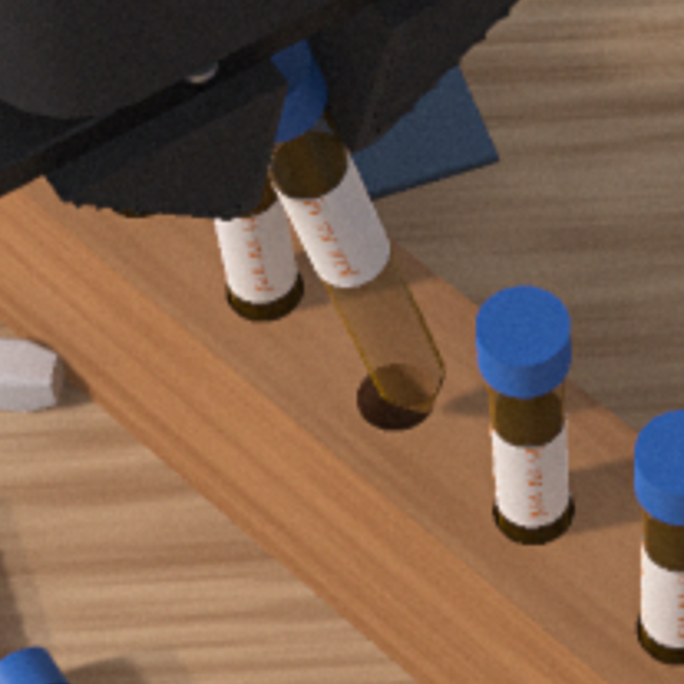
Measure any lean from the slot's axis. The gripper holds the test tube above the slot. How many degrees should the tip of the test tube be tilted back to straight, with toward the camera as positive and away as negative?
+2.0°
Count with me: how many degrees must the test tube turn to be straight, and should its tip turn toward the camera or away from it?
2.0 degrees, toward the camera.
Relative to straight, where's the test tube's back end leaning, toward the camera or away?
It's leaning toward the camera.
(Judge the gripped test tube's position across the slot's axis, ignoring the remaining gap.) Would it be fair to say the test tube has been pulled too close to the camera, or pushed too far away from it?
pulled
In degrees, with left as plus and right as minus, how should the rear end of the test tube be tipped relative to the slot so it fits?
-9.7°
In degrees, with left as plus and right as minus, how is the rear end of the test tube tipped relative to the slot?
+9.7°
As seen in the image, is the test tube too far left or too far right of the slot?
Too far right
